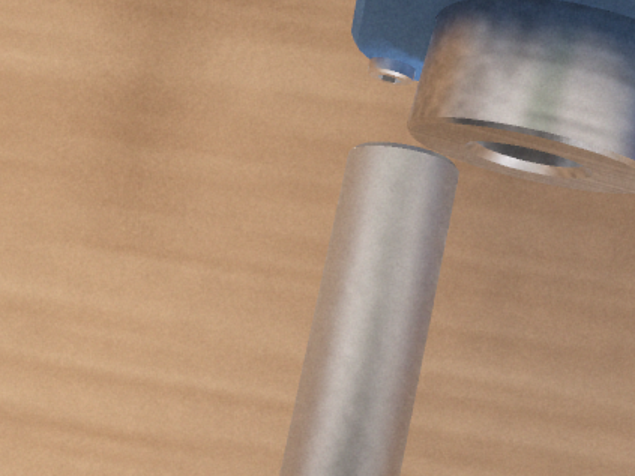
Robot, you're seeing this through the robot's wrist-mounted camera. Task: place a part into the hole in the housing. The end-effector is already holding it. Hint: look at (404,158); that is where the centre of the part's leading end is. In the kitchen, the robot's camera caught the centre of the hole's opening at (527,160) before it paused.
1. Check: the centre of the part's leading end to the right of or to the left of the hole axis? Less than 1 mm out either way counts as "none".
left
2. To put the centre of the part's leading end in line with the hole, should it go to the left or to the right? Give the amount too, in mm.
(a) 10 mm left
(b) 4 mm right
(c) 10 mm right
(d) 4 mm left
c
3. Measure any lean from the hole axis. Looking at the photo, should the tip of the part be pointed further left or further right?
It should be pointed further right.
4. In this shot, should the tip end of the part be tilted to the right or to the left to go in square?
It should be tilted to the right.
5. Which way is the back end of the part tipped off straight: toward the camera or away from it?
The back end is tipped toward the camera.
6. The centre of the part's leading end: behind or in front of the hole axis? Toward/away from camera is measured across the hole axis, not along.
in front
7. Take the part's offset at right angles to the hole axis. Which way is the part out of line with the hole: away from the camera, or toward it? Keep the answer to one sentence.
It is out of line toward the camera.
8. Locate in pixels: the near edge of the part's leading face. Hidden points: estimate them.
(403,143)
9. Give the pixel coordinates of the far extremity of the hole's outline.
(521,168)
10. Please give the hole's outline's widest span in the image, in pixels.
112
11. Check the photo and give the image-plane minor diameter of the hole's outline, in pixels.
20
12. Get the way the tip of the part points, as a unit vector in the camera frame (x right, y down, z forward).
[0.22, -0.97, 0.12]
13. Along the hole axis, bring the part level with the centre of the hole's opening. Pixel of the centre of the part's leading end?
(417,111)
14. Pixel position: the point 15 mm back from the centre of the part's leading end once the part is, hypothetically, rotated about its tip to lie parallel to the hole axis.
(353,339)
